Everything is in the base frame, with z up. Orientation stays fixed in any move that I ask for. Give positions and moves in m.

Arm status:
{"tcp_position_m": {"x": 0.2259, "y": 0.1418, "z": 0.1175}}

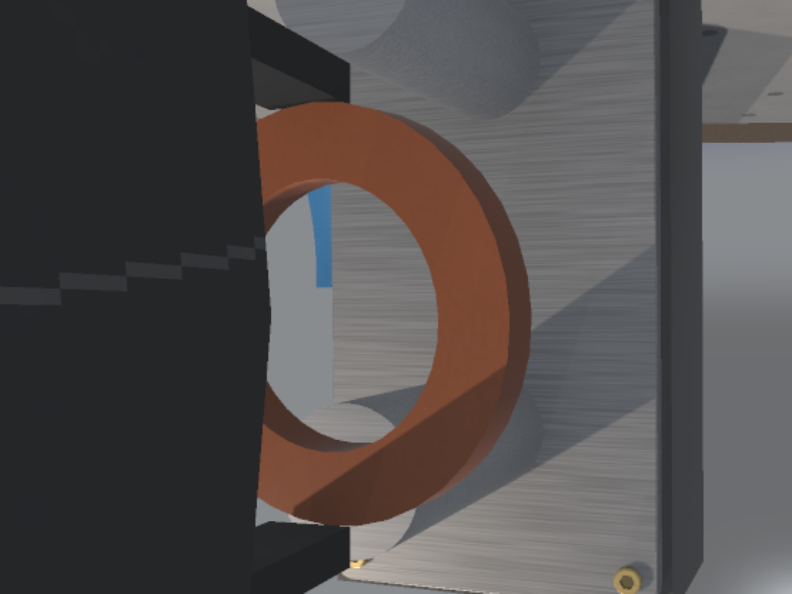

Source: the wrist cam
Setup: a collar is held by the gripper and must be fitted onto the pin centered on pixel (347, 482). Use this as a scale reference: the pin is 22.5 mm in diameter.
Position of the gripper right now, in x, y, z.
{"x": 0.2259, "y": 0.1418, "z": 0.1175}
